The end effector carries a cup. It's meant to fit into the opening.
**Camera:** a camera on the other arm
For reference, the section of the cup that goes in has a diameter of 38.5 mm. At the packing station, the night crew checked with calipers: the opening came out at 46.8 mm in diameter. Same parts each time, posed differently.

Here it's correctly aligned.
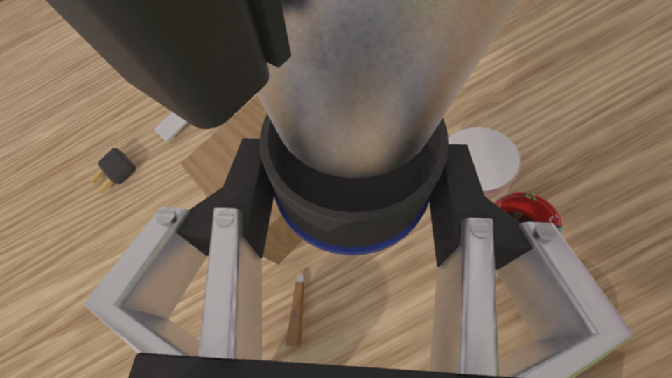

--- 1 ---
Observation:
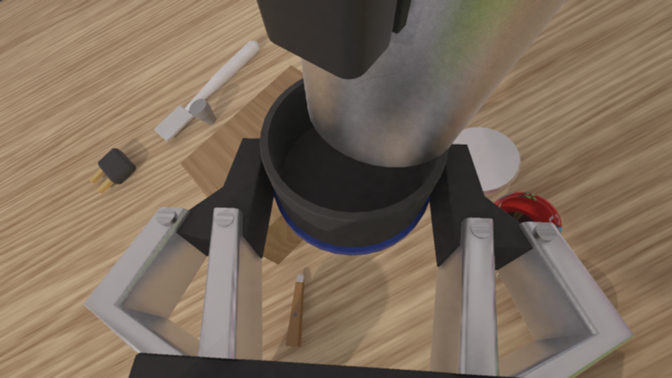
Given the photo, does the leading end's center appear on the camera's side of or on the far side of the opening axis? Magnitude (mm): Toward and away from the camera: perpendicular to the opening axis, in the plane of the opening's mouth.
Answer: 3.6 mm to the far side
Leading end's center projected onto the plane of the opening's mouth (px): (380,123)
